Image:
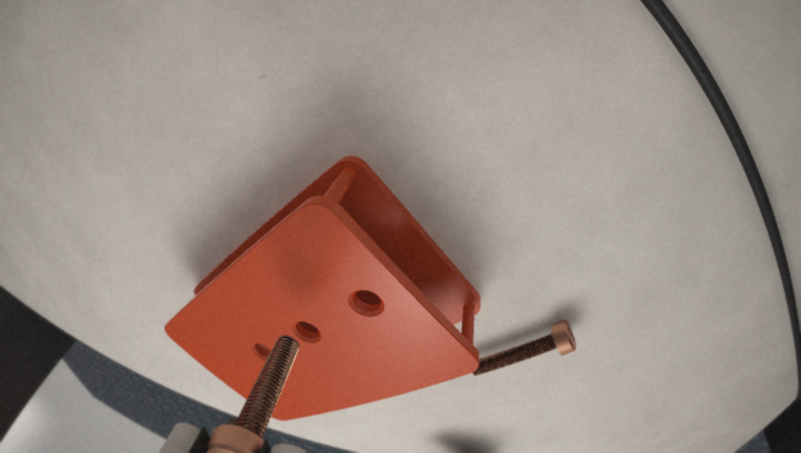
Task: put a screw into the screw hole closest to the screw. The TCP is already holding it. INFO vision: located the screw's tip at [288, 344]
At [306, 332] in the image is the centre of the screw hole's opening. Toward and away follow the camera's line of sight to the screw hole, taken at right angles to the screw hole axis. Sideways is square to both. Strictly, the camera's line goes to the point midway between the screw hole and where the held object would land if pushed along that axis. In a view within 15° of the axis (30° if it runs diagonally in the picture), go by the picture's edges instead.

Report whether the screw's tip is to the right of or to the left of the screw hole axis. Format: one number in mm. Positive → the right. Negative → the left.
-3.8
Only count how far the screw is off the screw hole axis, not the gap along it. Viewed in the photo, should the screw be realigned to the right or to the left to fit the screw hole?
Right
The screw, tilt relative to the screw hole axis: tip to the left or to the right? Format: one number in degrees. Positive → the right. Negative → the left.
-1
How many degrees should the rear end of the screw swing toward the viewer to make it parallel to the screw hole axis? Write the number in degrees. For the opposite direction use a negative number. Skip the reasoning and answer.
-17
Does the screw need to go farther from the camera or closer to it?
Farther from the camera, by 9.9 mm.
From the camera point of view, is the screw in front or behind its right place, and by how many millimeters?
In front, 9.9 mm
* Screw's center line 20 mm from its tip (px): [269, 384]
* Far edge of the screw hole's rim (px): [303, 338]
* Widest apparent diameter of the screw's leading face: 23 px
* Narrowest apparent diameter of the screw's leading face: 17 px
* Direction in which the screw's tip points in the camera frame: [0.02, -0.31, 0.95]
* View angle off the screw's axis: 41°
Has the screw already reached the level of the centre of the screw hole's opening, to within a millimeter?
No
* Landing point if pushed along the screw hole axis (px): [303, 313]
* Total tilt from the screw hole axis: 17°
